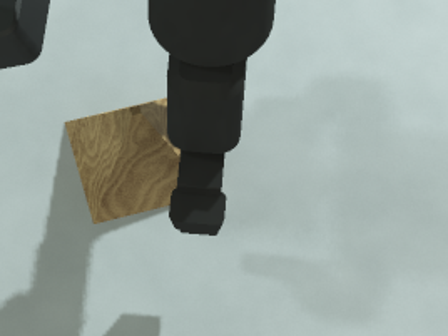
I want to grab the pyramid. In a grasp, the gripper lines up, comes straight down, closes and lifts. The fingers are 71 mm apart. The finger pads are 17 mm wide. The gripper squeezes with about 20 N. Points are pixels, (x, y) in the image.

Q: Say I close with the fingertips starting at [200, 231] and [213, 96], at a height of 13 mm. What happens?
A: It slips out of the fingers as they lift.
